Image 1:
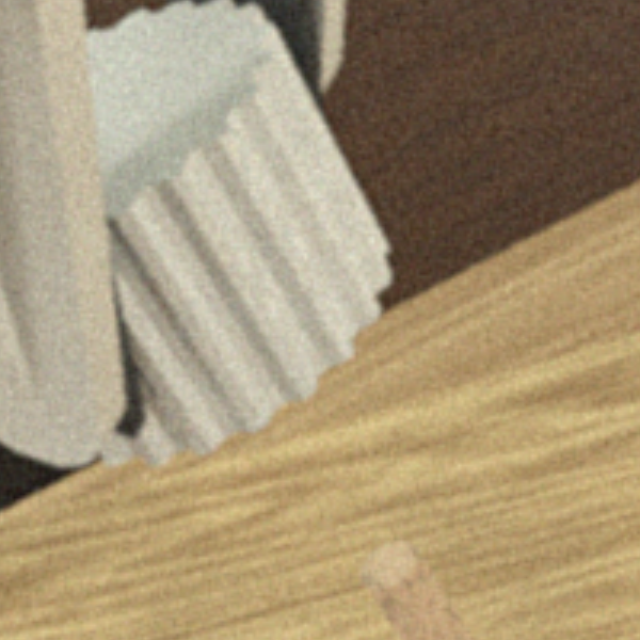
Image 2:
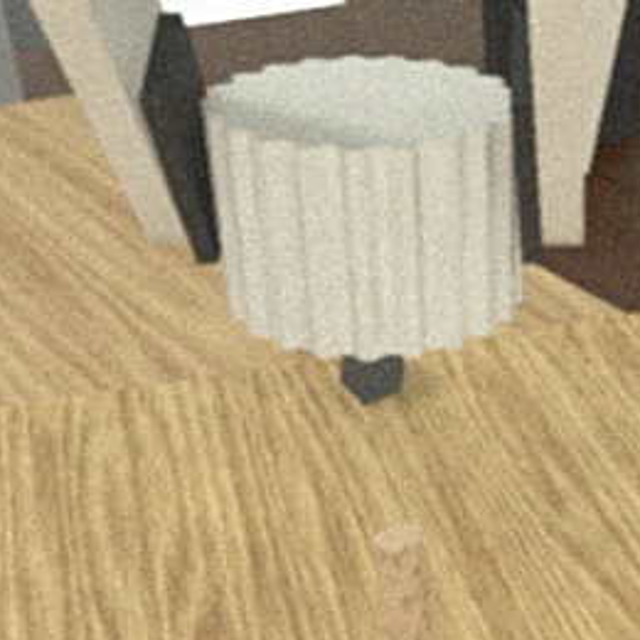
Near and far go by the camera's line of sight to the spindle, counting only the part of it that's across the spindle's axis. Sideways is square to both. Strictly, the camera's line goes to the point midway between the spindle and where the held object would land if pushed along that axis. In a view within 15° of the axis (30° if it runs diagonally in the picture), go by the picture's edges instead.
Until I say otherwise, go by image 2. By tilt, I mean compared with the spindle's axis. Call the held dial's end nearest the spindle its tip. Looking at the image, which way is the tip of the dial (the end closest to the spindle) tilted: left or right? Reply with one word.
left

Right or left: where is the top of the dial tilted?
right

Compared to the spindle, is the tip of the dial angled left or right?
Left.

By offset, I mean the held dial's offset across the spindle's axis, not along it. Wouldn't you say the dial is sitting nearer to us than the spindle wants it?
No

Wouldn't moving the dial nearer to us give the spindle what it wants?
Yes

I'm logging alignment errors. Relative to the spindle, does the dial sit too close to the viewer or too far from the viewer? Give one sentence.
It sits too far from the viewer.
